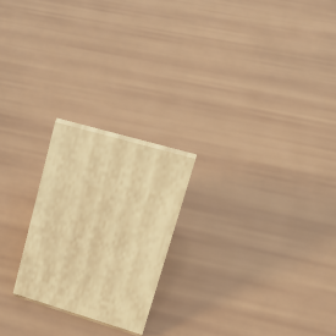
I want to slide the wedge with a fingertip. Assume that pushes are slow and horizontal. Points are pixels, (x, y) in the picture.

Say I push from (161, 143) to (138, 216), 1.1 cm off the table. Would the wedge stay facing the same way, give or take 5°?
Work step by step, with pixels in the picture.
In the picture, it goes mostly down.
The center of mass is at (104, 222). Projected to the push's height, it's at (103, 228).
The push's line passes right of the center of mass.
Pushing down, right of the center of mass, turns it clockwise.
Answer: No
